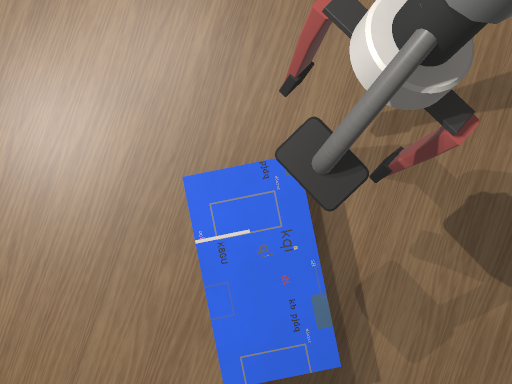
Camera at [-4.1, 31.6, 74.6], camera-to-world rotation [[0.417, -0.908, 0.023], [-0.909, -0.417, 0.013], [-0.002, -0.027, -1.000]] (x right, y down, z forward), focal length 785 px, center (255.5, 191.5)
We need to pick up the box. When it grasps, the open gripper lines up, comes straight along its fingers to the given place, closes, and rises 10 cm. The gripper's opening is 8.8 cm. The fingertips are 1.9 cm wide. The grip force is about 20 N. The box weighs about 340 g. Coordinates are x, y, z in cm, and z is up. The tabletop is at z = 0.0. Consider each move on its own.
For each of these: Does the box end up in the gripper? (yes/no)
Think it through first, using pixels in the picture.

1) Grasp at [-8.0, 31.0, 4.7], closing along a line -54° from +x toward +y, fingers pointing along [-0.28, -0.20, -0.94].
Open fingertips: [197, 264] and [294, 244]
Their height above the table: 4.7 cm
Way in: a finger hits the box at [292, 223].
Answer: no

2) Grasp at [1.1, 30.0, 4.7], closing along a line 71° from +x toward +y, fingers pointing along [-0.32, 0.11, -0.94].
Open fingertips: [262, 133] and [334, 201]
Their height above the table: 4.7 cm
Way in: clear.
The fingers overlap it by 2.4 cm from their tips.
They meet a corner or a slope.
That's too steep for friction to hold.
Answer: no
